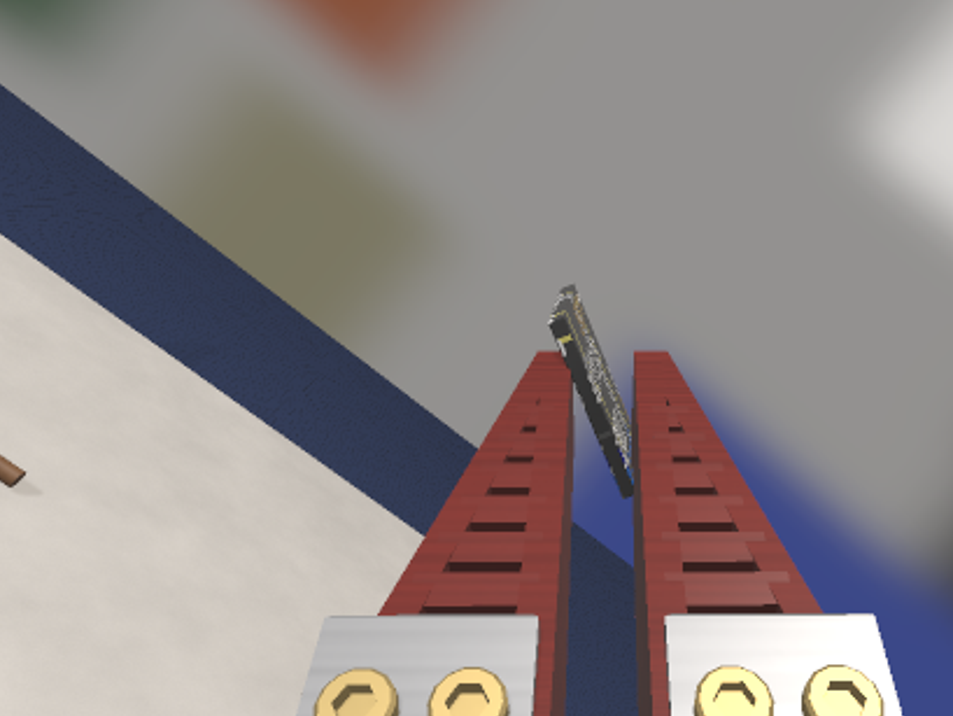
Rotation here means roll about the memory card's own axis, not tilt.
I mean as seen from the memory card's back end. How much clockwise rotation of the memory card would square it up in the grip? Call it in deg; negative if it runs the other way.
22.2
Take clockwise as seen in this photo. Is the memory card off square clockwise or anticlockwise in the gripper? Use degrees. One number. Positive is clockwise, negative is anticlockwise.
-22.2
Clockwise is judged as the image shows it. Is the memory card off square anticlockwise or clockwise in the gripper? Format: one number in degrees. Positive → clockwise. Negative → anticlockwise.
-22.2
